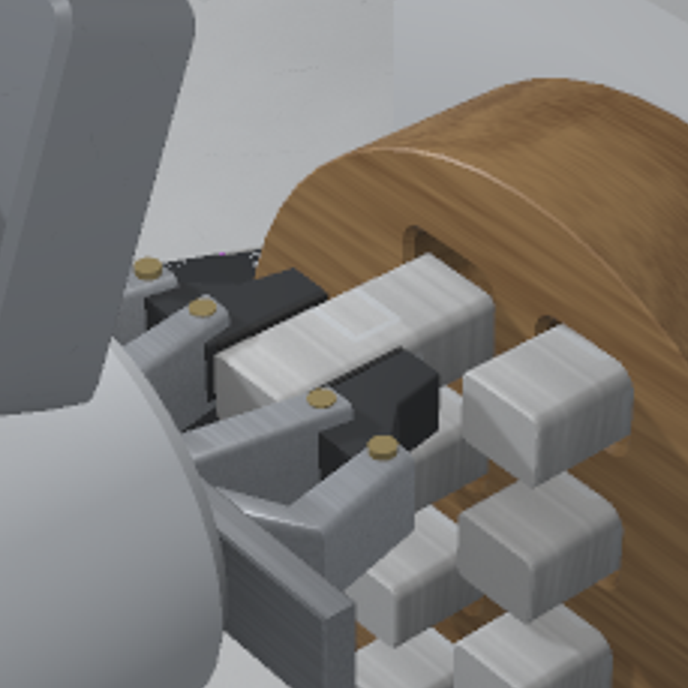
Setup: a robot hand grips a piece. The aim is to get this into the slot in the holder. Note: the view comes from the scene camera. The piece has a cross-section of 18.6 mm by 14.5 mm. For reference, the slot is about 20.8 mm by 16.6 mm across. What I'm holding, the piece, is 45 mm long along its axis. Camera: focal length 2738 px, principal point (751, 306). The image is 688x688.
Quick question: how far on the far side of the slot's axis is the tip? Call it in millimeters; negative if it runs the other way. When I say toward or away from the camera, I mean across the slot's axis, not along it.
-2

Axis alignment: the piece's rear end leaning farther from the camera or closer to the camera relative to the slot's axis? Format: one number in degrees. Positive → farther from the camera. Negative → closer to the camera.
1

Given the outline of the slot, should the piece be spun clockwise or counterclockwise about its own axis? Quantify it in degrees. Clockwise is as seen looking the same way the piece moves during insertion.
0°

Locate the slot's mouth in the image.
(447, 293)

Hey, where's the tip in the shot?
(459, 307)

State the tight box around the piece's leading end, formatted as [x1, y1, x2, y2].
[425, 251, 495, 363]

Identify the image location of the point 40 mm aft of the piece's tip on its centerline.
(271, 400)

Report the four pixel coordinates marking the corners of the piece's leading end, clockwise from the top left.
(426, 251), (495, 299), (493, 363), (425, 315)

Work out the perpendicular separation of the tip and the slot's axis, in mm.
4 mm
